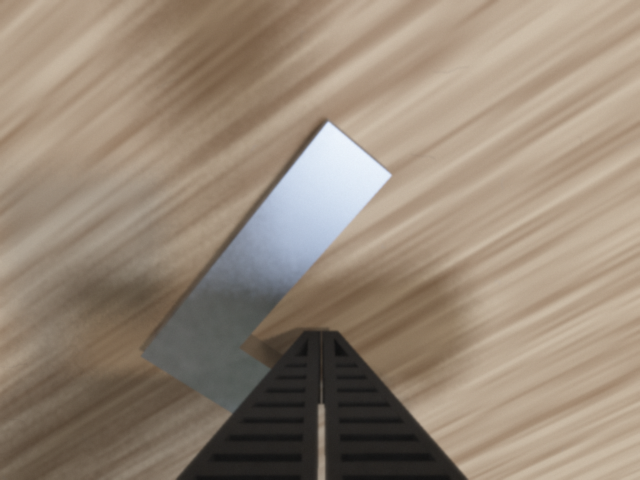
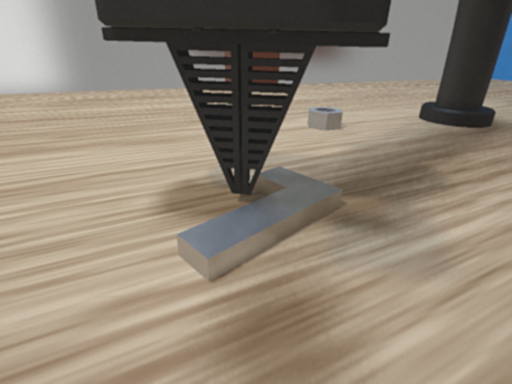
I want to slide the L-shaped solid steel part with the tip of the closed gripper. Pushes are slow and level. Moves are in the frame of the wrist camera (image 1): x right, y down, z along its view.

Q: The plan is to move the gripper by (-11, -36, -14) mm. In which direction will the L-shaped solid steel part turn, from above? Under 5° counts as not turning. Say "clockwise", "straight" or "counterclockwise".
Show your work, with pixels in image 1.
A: The push goes from (321, 338) to (284, 230).
In image 1, it goes mostly up.
The center of mass is at (257, 292).
The push's line passes right of the center of mass.
Pushing up, right of the center of mass, turns it counterclockwise.
Answer: counterclockwise

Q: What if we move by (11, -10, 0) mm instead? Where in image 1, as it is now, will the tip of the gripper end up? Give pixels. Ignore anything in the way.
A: (353, 308)

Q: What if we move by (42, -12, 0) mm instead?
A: (445, 303)

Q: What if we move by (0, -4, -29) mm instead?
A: (321, 344)
